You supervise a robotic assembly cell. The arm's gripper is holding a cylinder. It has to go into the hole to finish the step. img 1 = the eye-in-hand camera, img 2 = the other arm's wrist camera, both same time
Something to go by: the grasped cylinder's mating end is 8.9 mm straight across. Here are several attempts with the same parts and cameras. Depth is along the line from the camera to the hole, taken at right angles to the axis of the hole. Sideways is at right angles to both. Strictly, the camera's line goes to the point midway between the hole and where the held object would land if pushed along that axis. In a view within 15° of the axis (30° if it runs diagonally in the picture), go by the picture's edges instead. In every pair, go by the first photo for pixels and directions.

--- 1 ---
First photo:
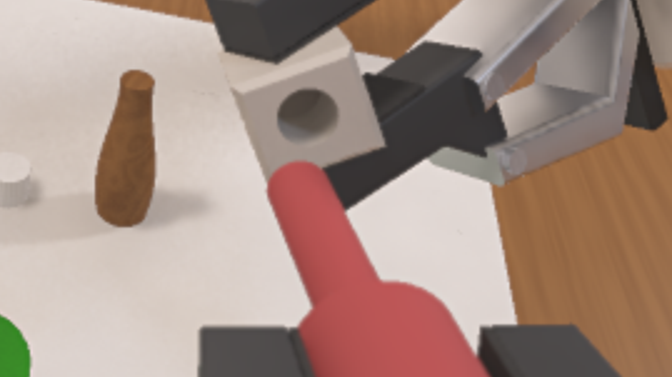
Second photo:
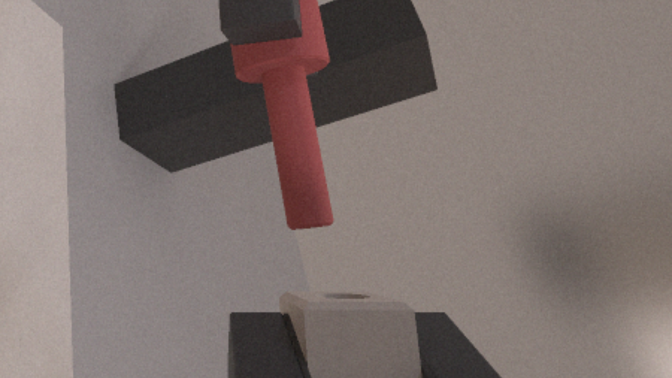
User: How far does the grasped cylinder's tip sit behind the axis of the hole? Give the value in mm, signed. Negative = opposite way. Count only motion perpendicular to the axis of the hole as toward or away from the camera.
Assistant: 2.5

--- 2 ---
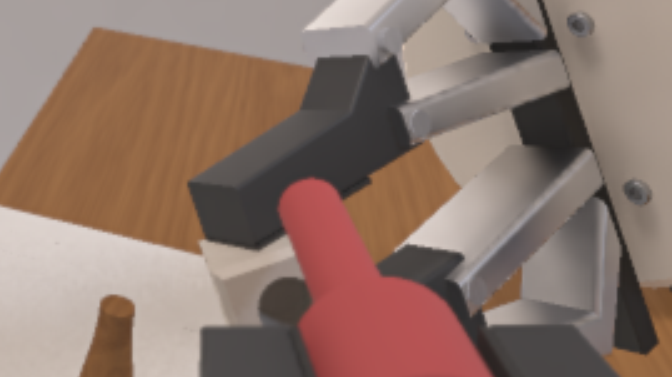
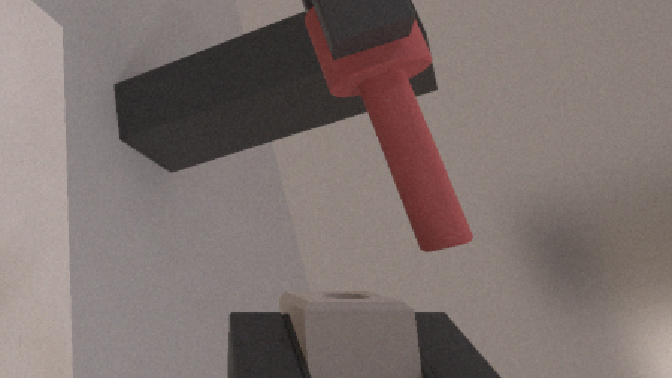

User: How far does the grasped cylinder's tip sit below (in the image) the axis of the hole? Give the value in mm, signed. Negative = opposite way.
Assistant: -18.1

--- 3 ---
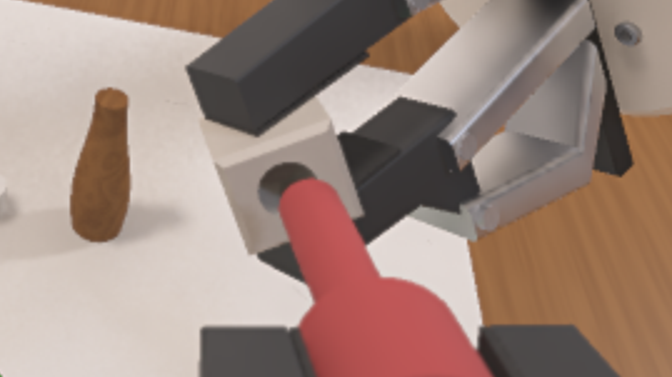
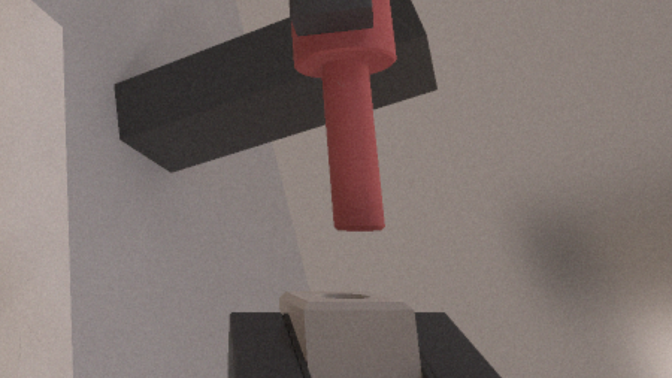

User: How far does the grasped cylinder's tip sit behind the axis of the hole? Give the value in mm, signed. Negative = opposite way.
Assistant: -3.5

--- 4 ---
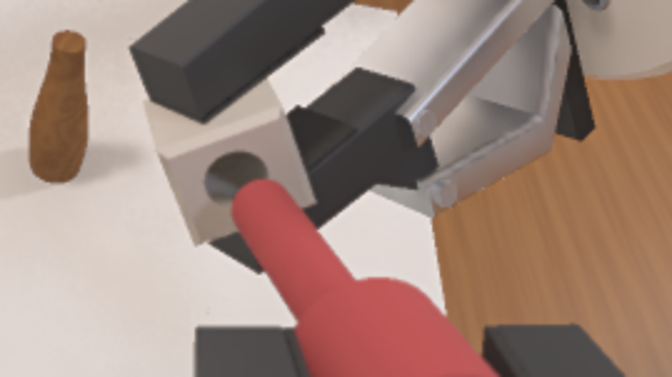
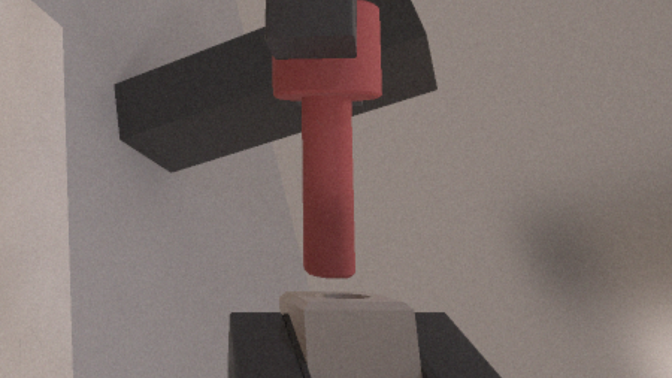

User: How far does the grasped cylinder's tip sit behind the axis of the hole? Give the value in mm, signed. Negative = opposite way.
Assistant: 2.6

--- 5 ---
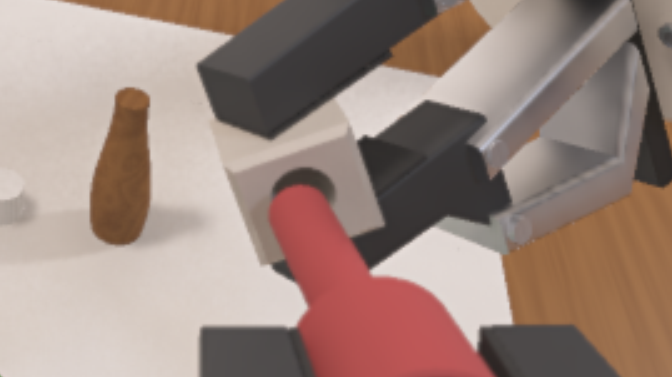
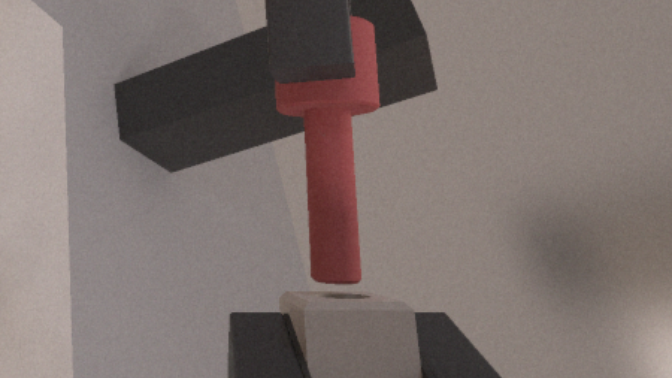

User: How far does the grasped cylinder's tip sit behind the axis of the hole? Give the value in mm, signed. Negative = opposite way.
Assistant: 0.4

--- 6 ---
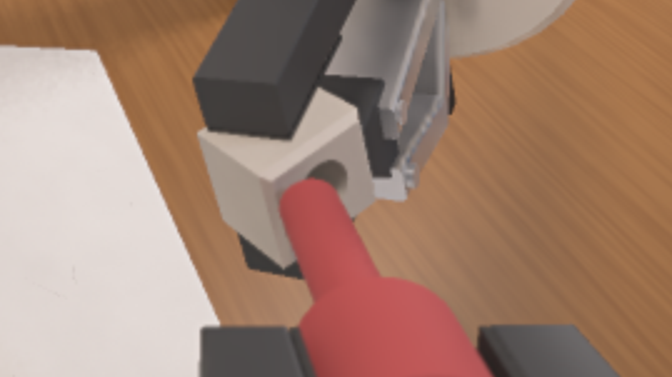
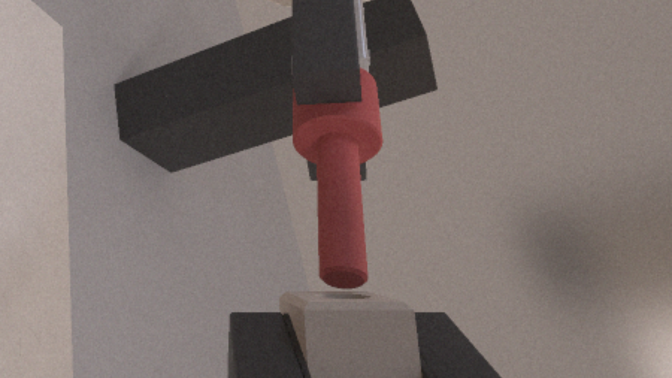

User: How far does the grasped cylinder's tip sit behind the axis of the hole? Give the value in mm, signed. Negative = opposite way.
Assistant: -4.0
